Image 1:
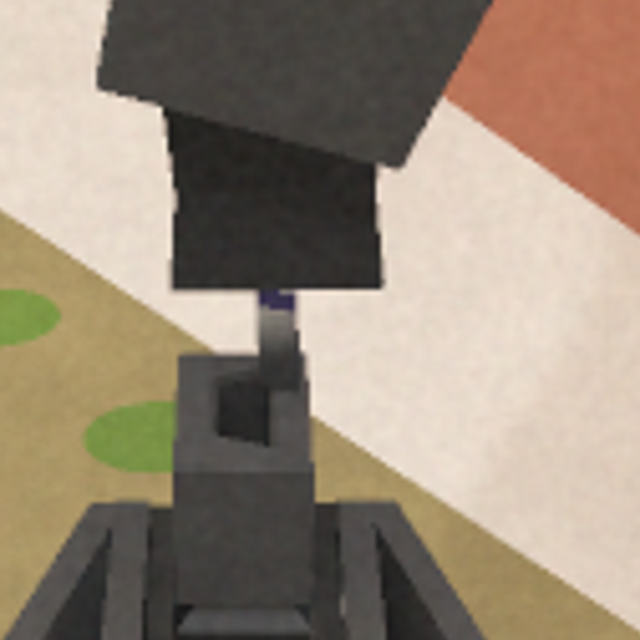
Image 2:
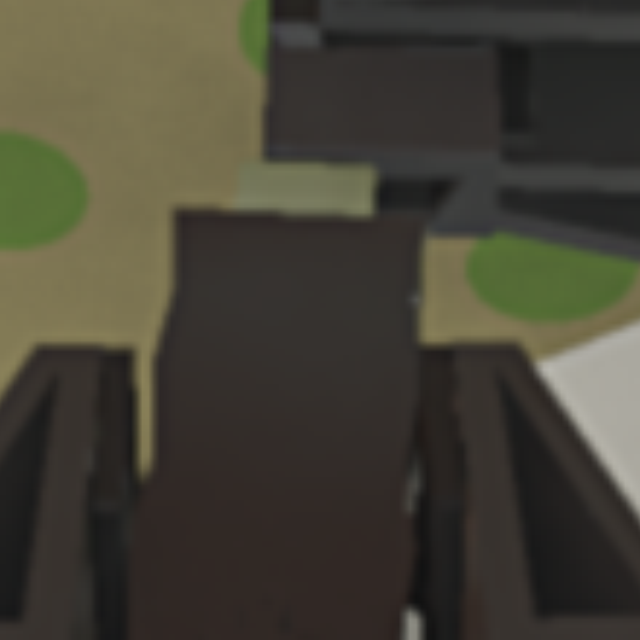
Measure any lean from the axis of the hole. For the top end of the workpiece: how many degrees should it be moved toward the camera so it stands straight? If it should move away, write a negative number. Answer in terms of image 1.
+2°

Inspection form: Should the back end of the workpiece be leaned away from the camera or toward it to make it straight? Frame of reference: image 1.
The back end should be leaned 2° toward the camera.

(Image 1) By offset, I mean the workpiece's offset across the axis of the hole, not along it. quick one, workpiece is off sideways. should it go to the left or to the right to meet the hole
to the left

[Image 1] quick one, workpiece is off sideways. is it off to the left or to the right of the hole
to the right

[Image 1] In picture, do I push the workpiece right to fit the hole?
No

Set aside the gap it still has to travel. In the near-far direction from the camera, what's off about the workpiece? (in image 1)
It's too far from the camera.

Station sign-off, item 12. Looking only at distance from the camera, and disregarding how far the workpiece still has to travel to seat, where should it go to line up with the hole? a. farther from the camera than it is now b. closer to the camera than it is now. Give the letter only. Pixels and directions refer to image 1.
b

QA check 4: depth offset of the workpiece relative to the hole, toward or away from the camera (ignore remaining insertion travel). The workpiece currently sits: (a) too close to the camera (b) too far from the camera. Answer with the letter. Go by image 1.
b
